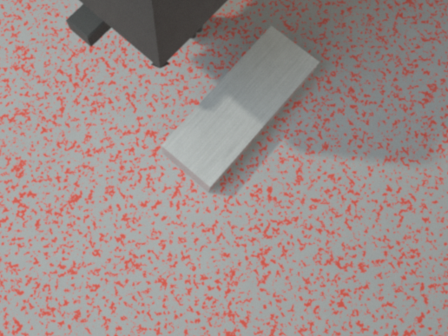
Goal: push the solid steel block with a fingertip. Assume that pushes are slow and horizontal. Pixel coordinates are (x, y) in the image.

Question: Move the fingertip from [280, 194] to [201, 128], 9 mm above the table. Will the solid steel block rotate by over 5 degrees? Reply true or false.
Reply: true
